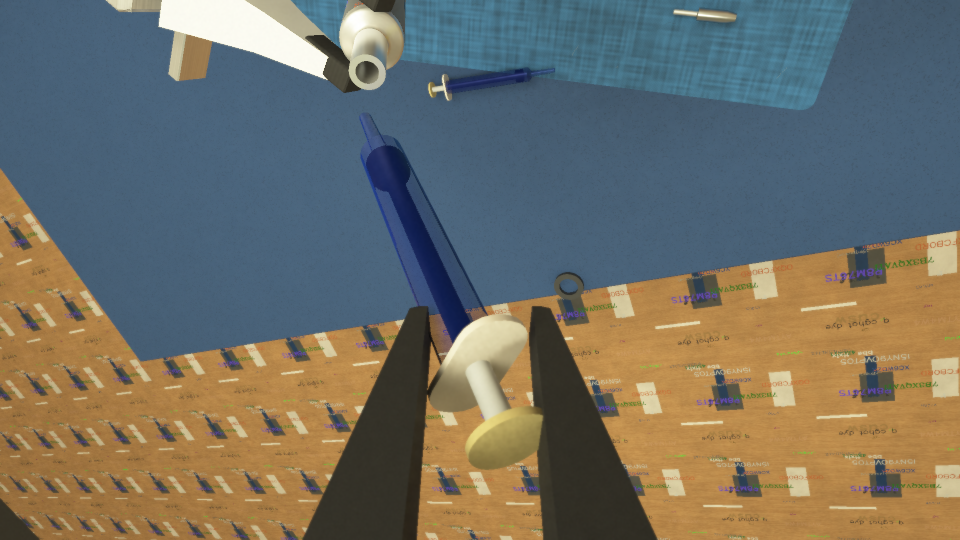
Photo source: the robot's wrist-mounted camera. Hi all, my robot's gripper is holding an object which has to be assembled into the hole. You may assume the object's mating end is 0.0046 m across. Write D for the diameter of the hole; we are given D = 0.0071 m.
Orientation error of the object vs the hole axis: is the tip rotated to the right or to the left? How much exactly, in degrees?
14° left
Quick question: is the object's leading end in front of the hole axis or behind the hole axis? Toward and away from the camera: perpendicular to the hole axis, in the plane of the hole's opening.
behind
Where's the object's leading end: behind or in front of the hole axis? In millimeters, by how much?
10.8 mm behind
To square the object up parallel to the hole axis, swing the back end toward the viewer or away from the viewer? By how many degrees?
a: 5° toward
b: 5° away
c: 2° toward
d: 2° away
b
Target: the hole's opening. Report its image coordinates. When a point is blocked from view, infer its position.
(367, 72)
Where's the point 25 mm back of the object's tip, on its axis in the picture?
(383, 157)
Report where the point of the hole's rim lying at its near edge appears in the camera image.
(368, 61)
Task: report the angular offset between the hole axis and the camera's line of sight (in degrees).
24
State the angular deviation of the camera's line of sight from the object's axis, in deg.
27
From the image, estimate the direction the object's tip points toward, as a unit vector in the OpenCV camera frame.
[-0.34, -0.63, 0.70]
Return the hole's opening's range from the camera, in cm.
17.6 cm
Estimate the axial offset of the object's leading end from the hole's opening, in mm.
7.9
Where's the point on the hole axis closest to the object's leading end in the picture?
(365, 83)
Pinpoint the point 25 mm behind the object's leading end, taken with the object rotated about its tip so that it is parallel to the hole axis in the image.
(359, 162)
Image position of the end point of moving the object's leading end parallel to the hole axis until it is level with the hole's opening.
(367, 105)
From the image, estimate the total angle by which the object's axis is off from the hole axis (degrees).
15
